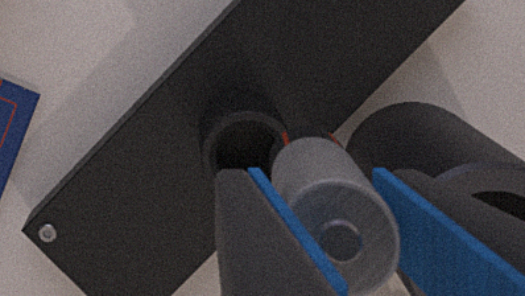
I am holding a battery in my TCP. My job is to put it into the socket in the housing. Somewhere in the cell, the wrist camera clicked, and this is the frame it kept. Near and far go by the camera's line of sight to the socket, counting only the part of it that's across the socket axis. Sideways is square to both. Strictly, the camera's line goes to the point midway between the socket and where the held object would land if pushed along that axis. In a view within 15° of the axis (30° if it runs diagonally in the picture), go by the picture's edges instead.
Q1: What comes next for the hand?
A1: Tilt the battery's back end 2° right and 9° away from the camera, pivoting on its tip. Shift the battery 10.8 mm left and 4.5 mm away from the camera. Then slide it straight in.
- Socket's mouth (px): [249, 159]
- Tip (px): [307, 163]
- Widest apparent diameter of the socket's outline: 67 px
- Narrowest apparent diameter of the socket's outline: 64 px
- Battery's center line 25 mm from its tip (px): [320, 193]
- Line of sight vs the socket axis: 18°
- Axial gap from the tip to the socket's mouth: 28.0 mm
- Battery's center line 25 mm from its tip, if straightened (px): [335, 214]
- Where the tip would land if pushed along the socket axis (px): [286, 124]
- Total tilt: 9°
